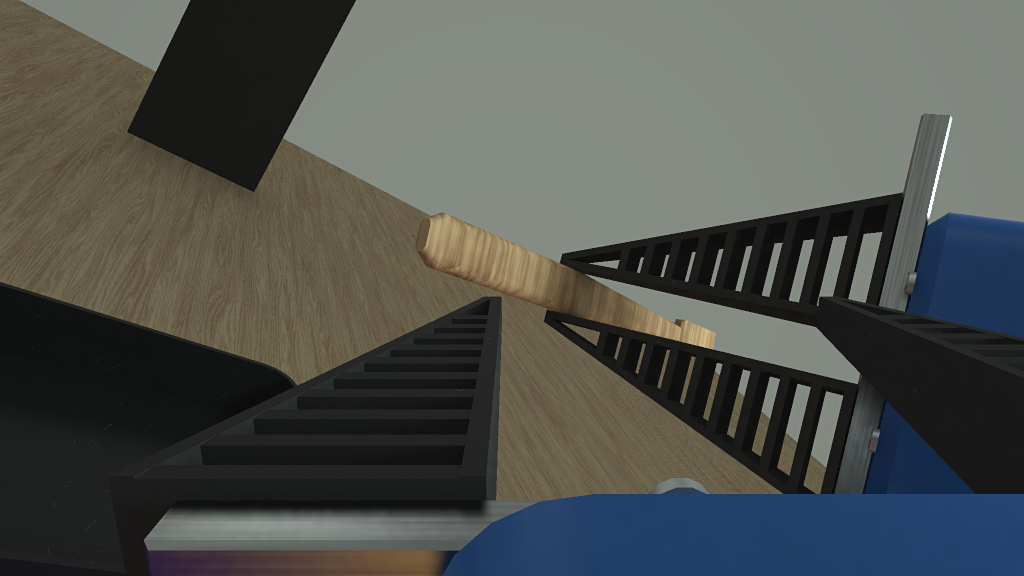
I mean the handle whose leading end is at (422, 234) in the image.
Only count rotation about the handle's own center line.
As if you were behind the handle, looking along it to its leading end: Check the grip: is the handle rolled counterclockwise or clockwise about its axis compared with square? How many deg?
5 deg clockwise
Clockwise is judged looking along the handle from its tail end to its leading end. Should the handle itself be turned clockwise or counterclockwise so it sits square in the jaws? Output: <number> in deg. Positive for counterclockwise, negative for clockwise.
5
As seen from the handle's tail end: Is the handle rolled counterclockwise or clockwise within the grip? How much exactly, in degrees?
5 deg clockwise
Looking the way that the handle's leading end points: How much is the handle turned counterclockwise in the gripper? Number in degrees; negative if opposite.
-5
